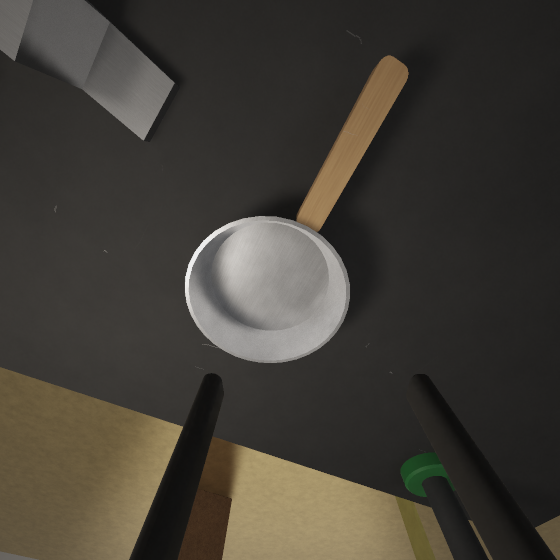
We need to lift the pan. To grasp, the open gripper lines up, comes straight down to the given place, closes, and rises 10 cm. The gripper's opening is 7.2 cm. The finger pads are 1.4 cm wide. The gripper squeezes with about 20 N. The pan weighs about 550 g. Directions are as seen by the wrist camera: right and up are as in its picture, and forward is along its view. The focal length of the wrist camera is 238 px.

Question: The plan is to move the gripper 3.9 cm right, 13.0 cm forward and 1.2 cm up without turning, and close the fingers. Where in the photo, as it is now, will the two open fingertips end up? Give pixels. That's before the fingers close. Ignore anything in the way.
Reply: (297, 311) and (374, 310)

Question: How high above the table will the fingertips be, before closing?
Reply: 4.8 cm

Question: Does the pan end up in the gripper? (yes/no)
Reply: no

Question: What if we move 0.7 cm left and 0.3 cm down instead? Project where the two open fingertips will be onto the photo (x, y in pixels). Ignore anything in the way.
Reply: (207, 392) and (389, 394)

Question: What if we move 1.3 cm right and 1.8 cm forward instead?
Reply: (260, 367) and (413, 367)

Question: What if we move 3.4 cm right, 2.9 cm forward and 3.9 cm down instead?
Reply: (302, 433) and (442, 435)

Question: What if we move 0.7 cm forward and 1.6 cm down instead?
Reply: (227, 415) and (397, 417)
